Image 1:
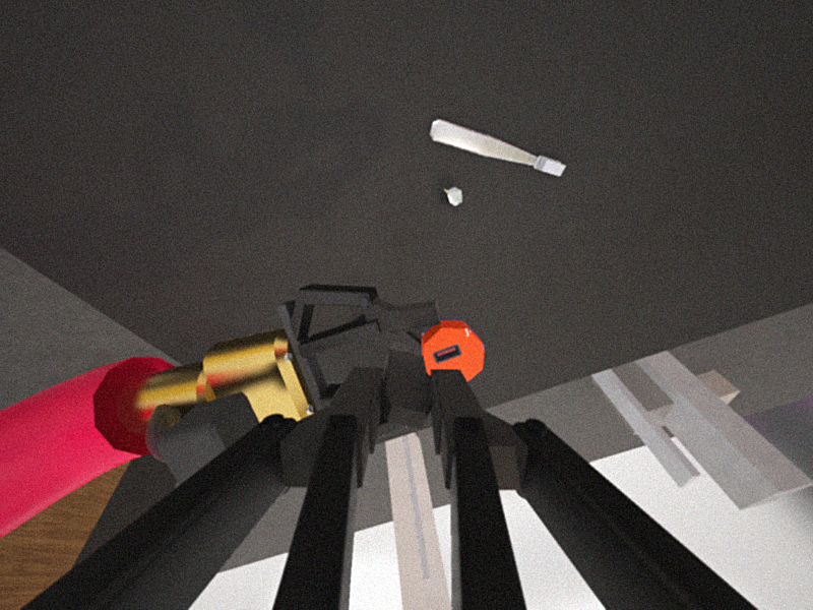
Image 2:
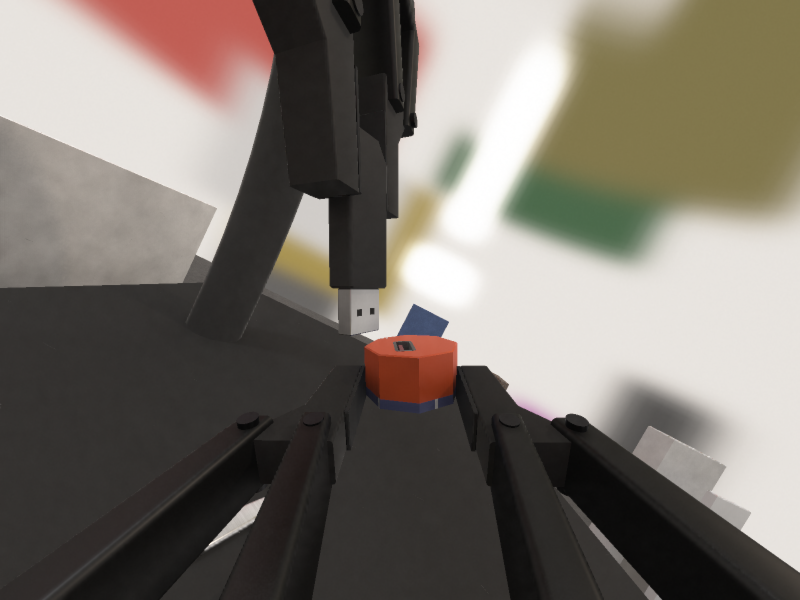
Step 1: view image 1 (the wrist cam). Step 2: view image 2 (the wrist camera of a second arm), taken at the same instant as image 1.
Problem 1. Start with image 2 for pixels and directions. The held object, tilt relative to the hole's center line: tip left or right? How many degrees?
Left, 2°
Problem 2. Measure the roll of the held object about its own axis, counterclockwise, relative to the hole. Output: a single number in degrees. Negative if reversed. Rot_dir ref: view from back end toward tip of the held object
-38
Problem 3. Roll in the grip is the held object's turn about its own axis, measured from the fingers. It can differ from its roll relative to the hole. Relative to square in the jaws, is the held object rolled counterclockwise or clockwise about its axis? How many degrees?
Clockwise, 14°
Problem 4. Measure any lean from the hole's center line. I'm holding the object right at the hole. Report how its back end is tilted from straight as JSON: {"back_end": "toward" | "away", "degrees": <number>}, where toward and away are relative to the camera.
{"back_end": "away", "degrees": 2}
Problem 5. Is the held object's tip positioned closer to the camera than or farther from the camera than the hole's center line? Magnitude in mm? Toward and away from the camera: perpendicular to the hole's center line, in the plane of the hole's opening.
Closer, 18.0 mm
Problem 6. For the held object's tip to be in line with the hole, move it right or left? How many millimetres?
Right, 13.4 mm
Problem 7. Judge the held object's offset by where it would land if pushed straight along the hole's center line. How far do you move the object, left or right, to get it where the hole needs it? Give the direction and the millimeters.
13.4 mm right
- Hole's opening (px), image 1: (447, 353)
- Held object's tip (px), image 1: (404, 348)
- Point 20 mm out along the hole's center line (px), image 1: (453, 371)
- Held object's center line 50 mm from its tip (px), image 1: (407, 414)
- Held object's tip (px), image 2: (359, 332)
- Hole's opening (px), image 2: (403, 345)
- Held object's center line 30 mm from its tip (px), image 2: (359, 220)
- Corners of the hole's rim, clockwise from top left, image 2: (395, 342), (408, 341), (412, 349), (398, 350)
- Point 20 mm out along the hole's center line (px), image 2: (402, 288)
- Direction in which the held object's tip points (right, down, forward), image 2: [-0.01, 1.00, 0.07]
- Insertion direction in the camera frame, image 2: [0.02, 0.99, 0.11]
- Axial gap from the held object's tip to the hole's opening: 8.8 mm
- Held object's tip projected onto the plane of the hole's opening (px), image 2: (360, 363)
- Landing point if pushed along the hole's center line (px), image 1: (404, 342)
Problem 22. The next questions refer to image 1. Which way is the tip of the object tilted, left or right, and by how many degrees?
Left, 2 degrees
